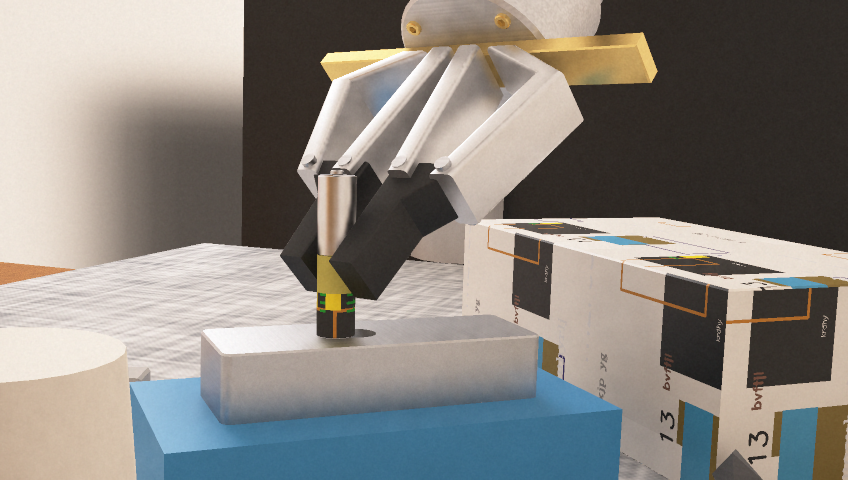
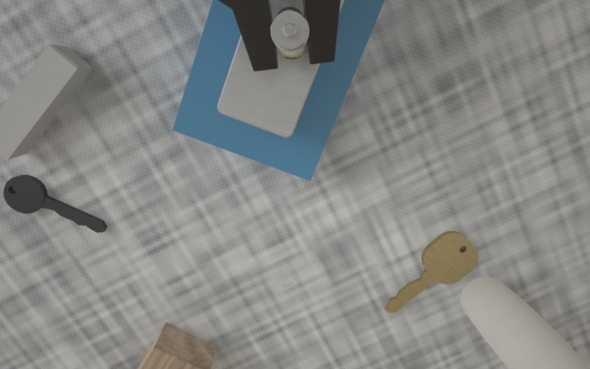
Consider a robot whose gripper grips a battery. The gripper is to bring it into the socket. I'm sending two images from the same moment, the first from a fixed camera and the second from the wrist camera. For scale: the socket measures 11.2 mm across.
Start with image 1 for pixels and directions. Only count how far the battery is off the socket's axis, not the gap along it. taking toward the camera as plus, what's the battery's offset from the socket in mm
+5.4 mm
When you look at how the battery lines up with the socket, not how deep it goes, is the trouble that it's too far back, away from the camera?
No
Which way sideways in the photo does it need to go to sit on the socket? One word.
right
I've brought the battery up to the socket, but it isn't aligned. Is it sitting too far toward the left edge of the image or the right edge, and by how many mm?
The left edge, 5.7 mm
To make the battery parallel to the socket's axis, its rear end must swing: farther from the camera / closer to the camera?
Closer
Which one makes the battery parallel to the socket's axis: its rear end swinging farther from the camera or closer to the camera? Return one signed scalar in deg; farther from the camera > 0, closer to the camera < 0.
-2.4
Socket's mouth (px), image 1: [356, 333]
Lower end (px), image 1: [335, 335]
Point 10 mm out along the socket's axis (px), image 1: [357, 297]
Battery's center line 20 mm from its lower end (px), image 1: [336, 263]
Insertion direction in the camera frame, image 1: [-0.03, 0.99, 0.13]
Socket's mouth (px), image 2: [290, 22]
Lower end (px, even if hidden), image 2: [291, 44]
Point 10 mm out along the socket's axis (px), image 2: [290, 19]
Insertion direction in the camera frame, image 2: [-0.04, -0.26, 0.96]
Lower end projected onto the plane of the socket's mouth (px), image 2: [291, 44]
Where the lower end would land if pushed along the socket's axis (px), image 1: [335, 336]
